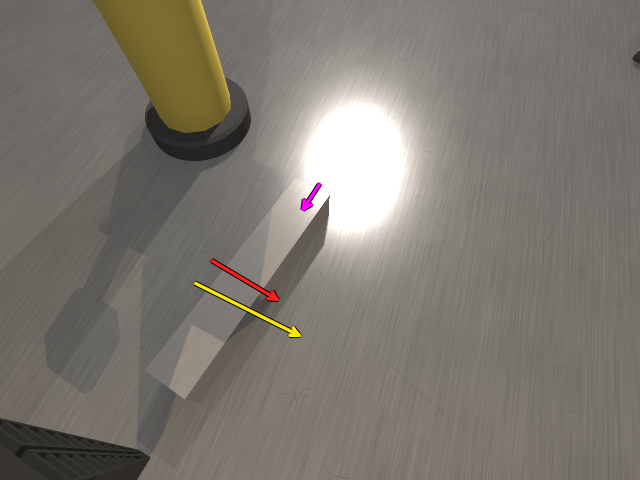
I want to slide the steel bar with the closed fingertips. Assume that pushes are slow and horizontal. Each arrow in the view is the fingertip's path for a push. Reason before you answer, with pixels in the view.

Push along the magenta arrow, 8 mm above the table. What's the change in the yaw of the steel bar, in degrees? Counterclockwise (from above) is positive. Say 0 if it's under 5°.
Center of mass: (251, 280)
Path: (319, 184) to (303, 209)
Looking along the push, its line passes 1 mm left of the center of mass.
That leaves almost no lever to turn it.
Answer: 0
